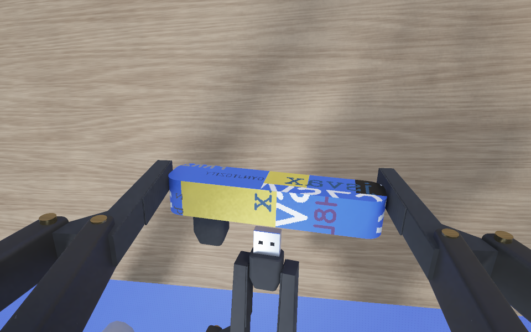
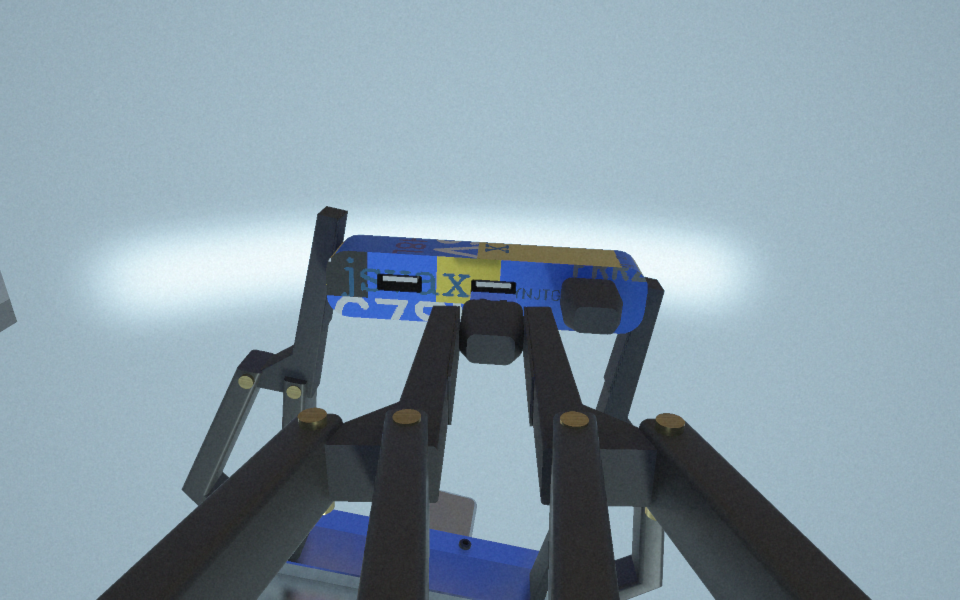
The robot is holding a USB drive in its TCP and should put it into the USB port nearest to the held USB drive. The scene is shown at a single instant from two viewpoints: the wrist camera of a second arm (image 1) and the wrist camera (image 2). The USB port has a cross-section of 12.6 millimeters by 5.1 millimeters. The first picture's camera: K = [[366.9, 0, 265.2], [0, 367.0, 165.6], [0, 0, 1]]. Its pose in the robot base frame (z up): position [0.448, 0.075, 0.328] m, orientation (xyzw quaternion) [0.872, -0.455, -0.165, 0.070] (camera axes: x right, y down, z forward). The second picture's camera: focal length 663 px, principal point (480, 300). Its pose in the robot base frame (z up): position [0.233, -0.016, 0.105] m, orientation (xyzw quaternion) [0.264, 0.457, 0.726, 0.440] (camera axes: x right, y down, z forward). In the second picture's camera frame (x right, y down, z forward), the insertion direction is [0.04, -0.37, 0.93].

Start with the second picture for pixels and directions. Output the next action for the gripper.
It's lined up and straight, so slide it straight in.
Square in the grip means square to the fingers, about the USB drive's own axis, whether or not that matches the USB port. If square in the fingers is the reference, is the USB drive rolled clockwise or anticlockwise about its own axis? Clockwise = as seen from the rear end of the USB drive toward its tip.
clockwise
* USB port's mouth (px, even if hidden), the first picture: (268, 212)
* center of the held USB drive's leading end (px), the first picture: (267, 229)
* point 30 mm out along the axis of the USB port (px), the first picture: (266, 270)
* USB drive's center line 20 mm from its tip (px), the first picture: (266, 267)
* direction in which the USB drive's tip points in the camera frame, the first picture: [0.03, -0.93, -0.36]
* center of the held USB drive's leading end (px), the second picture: (493, 300)
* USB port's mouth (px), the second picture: (493, 289)
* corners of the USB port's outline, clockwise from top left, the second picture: (471, 279), (516, 281), (515, 298), (470, 296)
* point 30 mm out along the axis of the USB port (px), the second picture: (491, 334)
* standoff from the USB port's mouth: 8.3 mm
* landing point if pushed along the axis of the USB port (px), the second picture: (493, 289)
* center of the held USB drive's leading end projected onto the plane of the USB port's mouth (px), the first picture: (268, 212)
